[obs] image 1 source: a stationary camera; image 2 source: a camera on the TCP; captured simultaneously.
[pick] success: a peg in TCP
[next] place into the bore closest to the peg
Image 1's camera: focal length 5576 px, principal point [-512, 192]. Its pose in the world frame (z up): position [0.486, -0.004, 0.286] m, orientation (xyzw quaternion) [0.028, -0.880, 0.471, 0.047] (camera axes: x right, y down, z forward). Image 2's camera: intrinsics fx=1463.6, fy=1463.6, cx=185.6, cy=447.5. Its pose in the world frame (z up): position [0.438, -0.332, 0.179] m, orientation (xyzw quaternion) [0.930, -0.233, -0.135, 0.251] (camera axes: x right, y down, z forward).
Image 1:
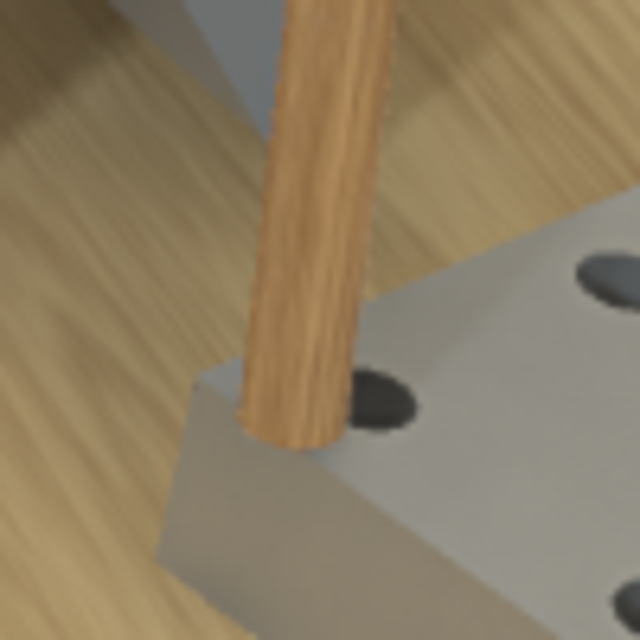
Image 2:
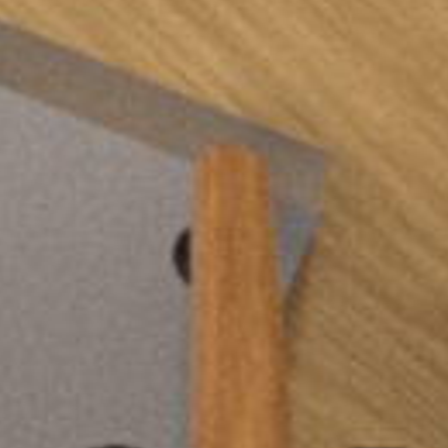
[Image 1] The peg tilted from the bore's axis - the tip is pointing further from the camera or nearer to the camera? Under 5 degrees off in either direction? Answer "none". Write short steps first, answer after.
If it were straight, the peg would be seen about 56° from end-on
It's seen about 64° from end-on
Its rear end leans 64 - 56 = 8° further from the camera, so its tip points nearer to the camera
Final answer: Nearer
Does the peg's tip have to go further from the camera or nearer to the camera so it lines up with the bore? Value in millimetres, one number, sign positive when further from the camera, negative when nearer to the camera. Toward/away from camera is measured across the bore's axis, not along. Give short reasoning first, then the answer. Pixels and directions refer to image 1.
Image 1: tip at [291, 428], bore at [364, 398]
Image 2: tip at [229, 178], bore at [210, 258]
Let g be the gap along the axis, d the offset away from image 1's camera, and s the offset to the right in image 1
s ≈ -5.3 mm
In image 1 it looks -3.8 mm out along the axis: 0.83 g + 0.56 d = -3.8
In image 2 it looks -0.3 mm across the axis (right is positive): 0.5 d - 0.87 s = -0.3
Solving: g = 2.0 mm, d = -9.8 mm
Final answer: 9.8
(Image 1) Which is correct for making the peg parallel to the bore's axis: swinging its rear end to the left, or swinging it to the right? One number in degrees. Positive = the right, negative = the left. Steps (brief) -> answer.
Tip at [291, 428]
30 mm back along its center line: [331, 96]
If it were straight, that would be at [361, 126]
The difference has a component of 36.8 px to the left
At about 12.59 px/mm, that's 36.8 / 12.59 = 2.9 mm
Its rear end leans asin(2.9 / 30) = 6° that way, so its tip points to the right
Final answer: 6
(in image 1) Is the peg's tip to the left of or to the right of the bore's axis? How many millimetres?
5.3 mm left
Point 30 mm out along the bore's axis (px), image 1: [435, 101]
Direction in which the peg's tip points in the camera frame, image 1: [-0.05, 0.91, 0.41]
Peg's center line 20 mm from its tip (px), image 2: [234, 272]
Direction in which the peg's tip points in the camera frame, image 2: [0.00, -0.62, 0.78]
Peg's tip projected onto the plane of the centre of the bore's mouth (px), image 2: [231, 171]
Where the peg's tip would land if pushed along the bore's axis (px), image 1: [286, 448]
